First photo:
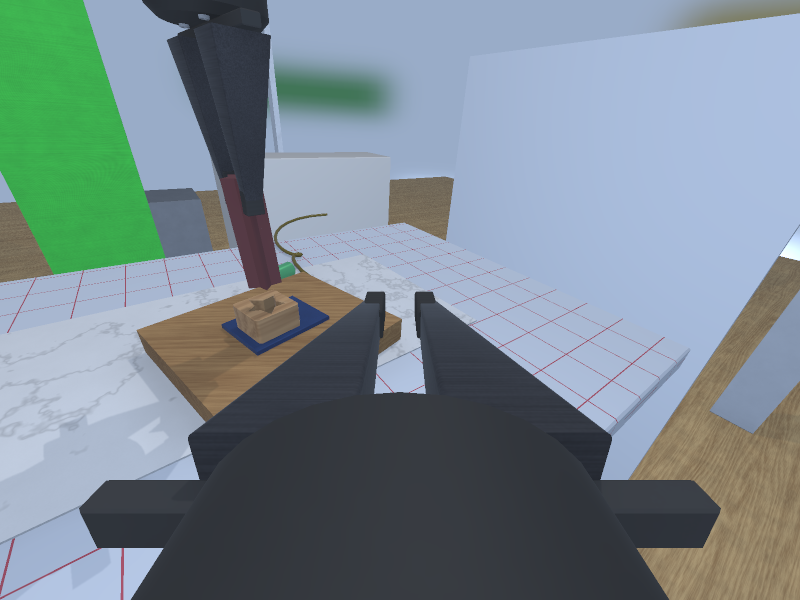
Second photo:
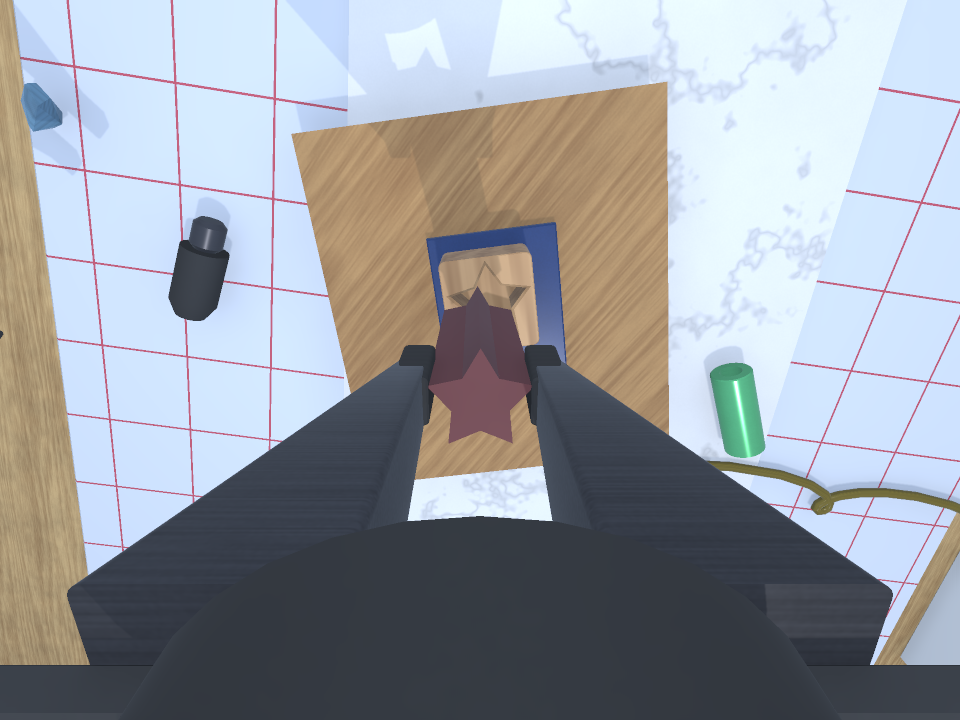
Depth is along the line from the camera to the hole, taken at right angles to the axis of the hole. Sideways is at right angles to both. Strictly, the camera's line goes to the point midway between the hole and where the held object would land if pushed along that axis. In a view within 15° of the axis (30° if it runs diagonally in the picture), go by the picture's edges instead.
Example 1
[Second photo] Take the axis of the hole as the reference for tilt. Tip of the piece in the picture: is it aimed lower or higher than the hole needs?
lower
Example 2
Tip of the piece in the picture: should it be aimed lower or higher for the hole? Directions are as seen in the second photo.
higher
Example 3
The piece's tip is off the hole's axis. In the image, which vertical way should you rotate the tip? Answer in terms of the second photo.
Up
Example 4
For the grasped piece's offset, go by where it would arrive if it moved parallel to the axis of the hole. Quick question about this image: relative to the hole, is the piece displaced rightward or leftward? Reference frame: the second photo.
It's displaced leftward.
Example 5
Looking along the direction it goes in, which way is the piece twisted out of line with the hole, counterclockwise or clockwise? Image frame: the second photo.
It's twisted 7° clockwise out of line.
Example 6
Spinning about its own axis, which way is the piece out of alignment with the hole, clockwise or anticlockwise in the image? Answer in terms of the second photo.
It's out clockwise.
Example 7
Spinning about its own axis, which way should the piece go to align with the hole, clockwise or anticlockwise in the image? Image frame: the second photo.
It should go anticlockwise.
